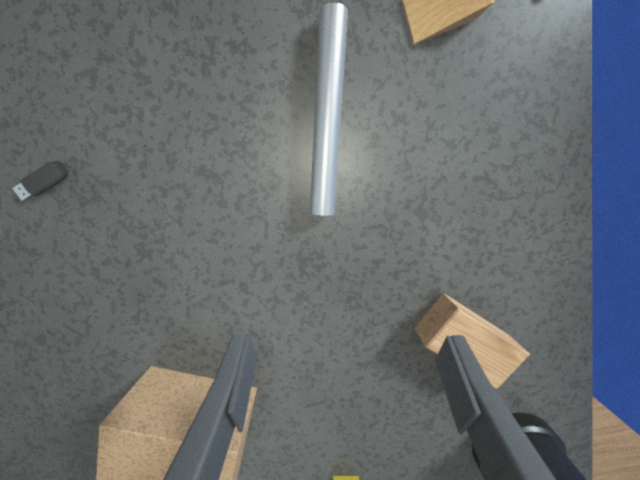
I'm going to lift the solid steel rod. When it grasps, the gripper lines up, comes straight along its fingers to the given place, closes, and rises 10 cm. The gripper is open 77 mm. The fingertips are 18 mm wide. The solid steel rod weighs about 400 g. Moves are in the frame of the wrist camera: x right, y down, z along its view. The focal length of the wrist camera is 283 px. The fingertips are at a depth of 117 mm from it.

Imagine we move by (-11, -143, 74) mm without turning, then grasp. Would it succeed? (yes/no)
no
